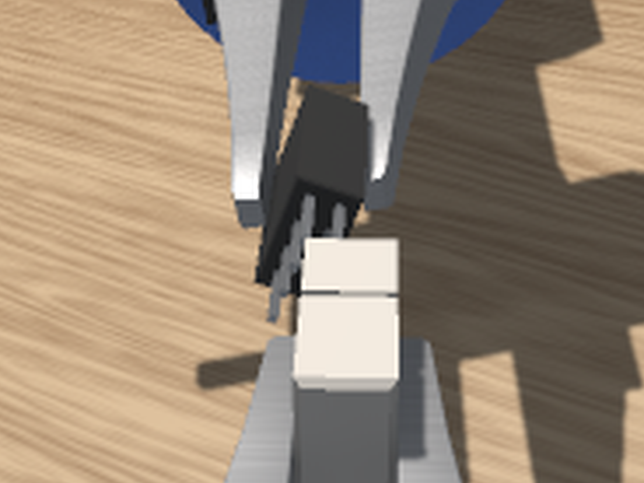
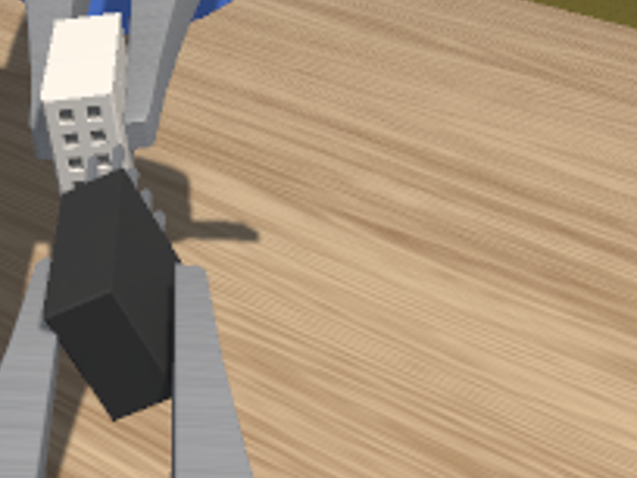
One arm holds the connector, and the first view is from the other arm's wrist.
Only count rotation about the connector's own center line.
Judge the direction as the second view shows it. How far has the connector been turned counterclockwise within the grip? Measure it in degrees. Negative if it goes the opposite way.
30.2
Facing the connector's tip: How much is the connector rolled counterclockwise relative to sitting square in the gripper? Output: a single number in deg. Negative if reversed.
-30.2
